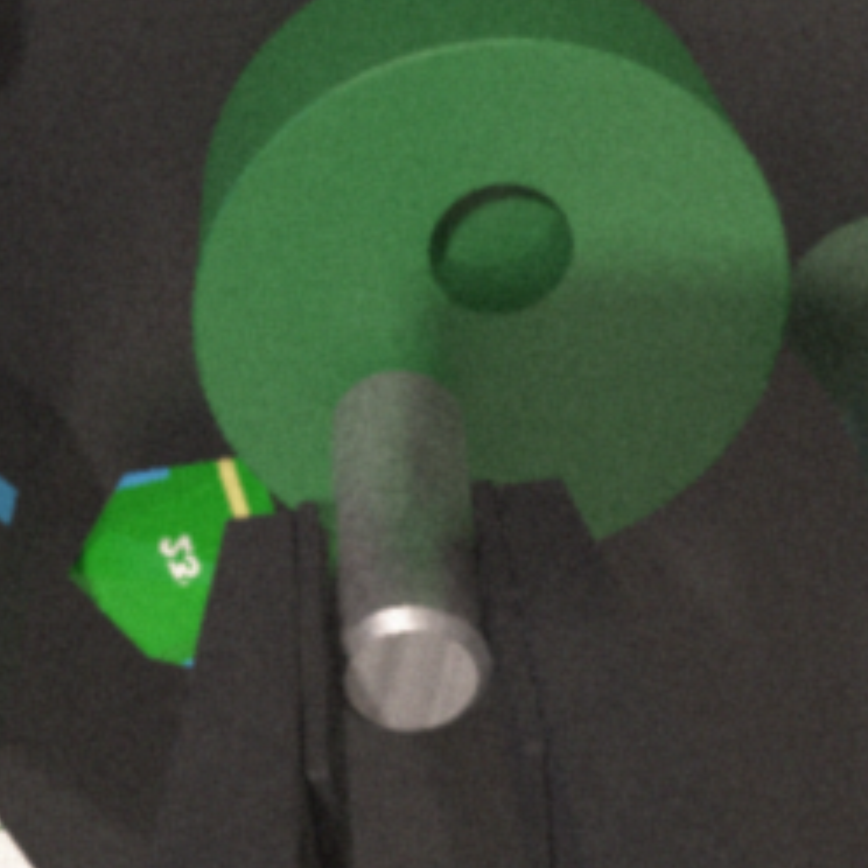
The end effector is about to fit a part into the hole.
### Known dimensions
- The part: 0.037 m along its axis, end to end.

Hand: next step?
Move the part 12 mm right and 15 mm towards the camera. Then slide it straight in.

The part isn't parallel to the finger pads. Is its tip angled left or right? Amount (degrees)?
right, 2°

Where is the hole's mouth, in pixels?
[500, 250]

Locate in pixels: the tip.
[397, 420]

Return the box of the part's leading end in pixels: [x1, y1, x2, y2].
[344, 375, 449, 464]

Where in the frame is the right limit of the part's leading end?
[449, 412]

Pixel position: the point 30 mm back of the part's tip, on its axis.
[408, 622]

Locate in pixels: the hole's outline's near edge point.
[490, 184]

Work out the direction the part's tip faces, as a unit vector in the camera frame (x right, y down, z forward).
[-0.02, -0.57, 0.82]

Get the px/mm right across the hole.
11.0

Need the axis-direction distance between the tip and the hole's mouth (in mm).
2 mm

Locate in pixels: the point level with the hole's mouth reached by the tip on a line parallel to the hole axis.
[395, 408]

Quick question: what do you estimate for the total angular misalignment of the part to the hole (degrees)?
2°
